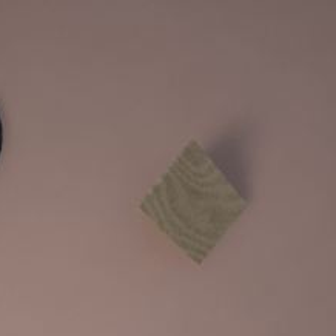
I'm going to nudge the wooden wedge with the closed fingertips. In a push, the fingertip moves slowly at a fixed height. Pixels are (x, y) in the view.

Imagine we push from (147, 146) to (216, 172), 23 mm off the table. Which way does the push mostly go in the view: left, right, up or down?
right

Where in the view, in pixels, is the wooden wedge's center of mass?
(186, 201)

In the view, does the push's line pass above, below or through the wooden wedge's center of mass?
Above it

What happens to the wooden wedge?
It slides, and turns clockwise by about 50° (seen from above).
